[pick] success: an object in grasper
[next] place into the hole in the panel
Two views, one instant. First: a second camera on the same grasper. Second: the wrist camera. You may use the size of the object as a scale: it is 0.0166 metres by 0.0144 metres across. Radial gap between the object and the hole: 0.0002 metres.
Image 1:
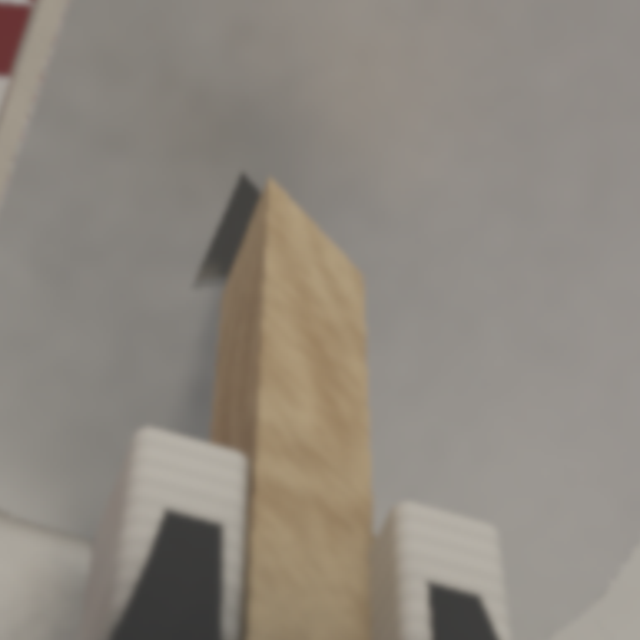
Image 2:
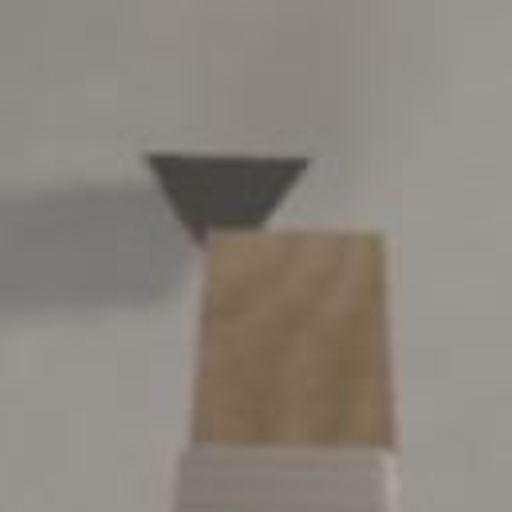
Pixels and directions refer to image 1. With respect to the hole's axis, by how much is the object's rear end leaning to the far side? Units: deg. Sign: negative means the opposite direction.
2
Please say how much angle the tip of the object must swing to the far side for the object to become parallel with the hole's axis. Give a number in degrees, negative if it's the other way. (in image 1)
2
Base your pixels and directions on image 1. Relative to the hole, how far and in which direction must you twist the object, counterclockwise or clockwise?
Twist it 3° clockwise.
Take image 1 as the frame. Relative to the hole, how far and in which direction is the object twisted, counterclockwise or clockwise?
It's twisted 3° counterclockwise.
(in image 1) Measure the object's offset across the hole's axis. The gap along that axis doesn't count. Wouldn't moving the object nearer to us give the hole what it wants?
No
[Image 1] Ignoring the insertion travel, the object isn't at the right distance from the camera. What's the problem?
It's too close to the camera.
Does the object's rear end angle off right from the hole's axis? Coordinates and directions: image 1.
no
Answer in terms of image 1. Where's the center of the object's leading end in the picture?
(284, 250)
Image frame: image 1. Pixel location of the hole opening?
(254, 244)
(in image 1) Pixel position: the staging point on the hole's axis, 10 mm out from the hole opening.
(255, 286)
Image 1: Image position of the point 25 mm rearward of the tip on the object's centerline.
(281, 379)
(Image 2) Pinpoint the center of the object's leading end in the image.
(294, 275)
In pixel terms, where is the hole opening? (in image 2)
(223, 200)
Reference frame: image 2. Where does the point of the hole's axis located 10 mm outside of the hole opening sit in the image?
(225, 255)
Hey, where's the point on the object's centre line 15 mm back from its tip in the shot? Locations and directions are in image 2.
(293, 363)
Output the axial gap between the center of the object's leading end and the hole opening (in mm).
12
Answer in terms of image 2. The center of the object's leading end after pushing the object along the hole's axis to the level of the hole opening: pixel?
(289, 210)
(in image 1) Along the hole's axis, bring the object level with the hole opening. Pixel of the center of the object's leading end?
(282, 202)
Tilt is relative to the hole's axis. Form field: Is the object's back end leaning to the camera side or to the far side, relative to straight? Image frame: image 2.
The back end leans 2° to the camera side.
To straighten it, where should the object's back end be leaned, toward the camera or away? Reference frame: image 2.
It should be leaned away from the camera.
